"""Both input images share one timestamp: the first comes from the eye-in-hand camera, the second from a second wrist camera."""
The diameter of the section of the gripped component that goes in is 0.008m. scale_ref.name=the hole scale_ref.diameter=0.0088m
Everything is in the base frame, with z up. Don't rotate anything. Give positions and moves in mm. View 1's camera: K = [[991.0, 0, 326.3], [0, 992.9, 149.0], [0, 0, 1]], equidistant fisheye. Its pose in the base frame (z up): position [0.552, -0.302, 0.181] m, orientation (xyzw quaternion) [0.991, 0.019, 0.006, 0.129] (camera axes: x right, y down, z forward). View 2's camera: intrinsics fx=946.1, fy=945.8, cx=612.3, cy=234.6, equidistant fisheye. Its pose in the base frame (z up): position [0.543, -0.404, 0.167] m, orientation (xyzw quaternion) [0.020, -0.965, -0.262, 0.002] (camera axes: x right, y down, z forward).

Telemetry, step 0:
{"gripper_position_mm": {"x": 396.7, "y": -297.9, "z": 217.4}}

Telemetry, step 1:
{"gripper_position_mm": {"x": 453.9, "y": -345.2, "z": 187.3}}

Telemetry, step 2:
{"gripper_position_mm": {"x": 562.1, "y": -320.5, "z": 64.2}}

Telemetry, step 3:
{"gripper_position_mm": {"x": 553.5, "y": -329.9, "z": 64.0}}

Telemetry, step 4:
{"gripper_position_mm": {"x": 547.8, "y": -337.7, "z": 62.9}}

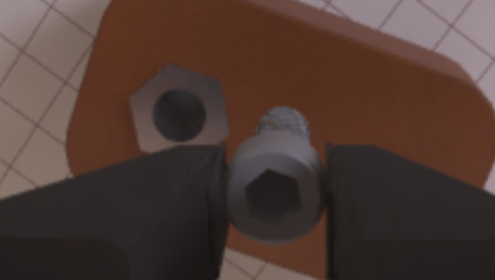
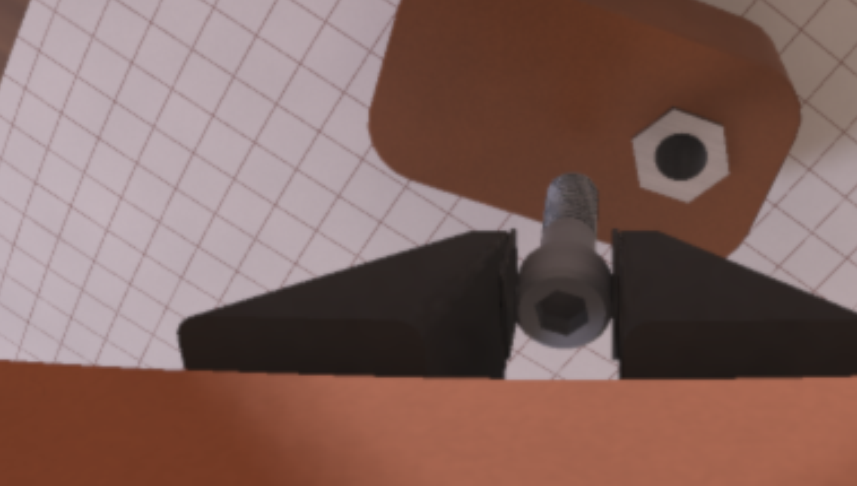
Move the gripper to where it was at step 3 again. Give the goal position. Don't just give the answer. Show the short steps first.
Now at {"x": 547.8, "y": -337.7, "z": 62.9}
Move by {"x": 5.7, "y": 7.8, "z": 1.1}
x: 547.8 + 5.7 = 553.5
y: -337.7 + 7.8 = -329.9
z: 62.9 + 1.1 = 64.0
Answer: {"x": 553.5, "y": -329.9, "z": 64.0}
